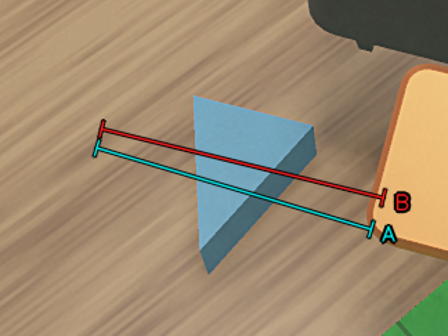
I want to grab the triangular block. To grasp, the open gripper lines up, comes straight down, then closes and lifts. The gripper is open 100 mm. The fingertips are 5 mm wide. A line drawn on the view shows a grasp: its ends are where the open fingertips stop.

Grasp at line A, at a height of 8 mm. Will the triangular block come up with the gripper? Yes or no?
Yes
